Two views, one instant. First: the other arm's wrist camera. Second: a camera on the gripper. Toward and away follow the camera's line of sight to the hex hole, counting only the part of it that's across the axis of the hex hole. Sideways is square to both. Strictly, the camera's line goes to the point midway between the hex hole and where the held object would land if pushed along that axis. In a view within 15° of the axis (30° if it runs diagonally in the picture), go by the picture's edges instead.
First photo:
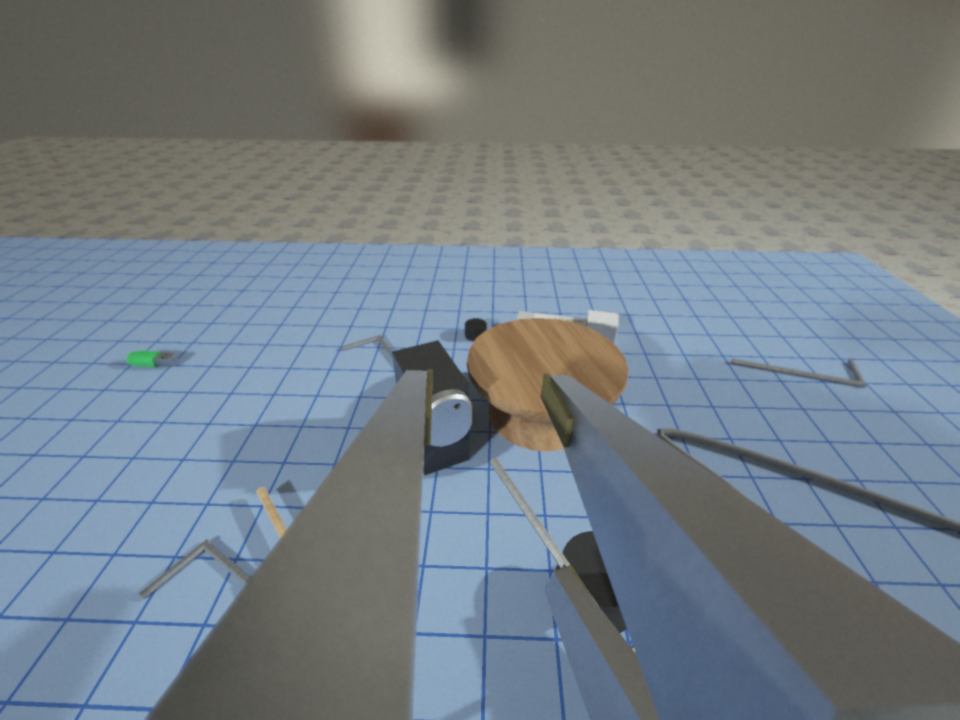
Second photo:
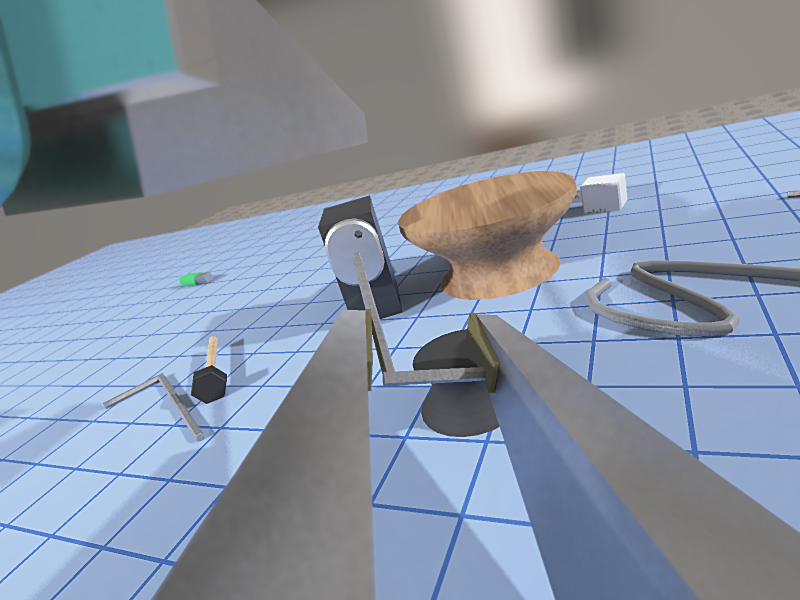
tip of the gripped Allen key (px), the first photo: (492, 460)
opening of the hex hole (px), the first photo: (457, 406)
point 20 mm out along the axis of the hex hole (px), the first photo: (474, 433)
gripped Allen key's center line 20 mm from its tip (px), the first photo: (518, 497)
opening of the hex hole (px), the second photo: (358, 234)
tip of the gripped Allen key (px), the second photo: (356, 255)
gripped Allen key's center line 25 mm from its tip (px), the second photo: (363, 282)
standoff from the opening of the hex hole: 39 mm
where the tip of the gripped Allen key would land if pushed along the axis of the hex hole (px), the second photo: (357, 230)
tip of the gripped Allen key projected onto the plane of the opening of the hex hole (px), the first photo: (457, 403)
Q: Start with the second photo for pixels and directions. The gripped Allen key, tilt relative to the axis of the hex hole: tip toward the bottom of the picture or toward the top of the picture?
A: up
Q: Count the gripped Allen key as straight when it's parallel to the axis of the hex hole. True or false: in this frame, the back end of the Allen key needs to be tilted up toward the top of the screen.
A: True
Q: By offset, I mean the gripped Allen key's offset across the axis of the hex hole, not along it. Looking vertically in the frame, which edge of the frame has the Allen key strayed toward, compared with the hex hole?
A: The top edge
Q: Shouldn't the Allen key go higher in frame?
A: No
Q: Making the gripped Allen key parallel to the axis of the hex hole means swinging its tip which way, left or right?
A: right
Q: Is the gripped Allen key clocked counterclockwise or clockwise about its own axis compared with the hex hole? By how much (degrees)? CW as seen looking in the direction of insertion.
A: Can't tell exactly from this view: probably between 43 degrees clockwise and 11 degrees clockwise. I'd look again from closer, or from another side.
